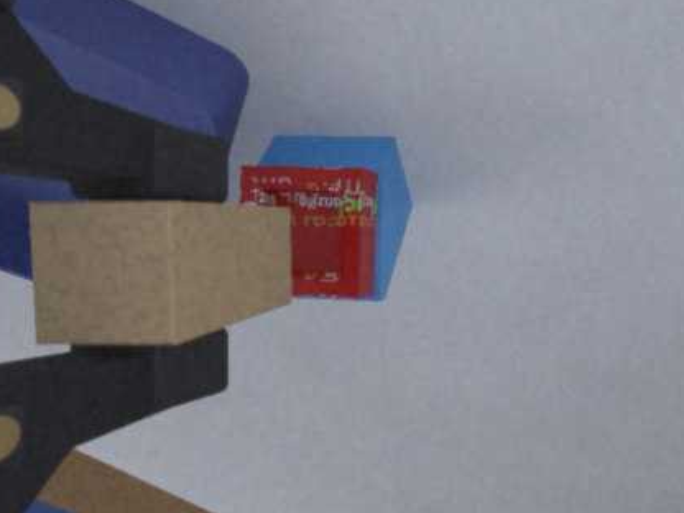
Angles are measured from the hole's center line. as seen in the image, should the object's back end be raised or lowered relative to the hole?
it should be raised.
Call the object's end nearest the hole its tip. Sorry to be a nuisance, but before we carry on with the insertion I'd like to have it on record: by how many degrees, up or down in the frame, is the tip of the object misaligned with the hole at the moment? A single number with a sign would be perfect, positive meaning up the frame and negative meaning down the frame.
+3°
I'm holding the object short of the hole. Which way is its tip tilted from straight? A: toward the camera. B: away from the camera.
B
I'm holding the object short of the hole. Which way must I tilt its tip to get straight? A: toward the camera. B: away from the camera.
A
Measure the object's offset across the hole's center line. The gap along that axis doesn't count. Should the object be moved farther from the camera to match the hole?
Yes
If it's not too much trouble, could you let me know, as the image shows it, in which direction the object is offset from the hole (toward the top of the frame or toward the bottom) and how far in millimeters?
Toward the bottom of the frame, 5.8 mm
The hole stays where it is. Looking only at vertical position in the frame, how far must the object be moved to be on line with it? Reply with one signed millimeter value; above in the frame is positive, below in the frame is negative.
+5.8 mm
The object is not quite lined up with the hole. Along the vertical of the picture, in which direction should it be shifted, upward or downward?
Upward
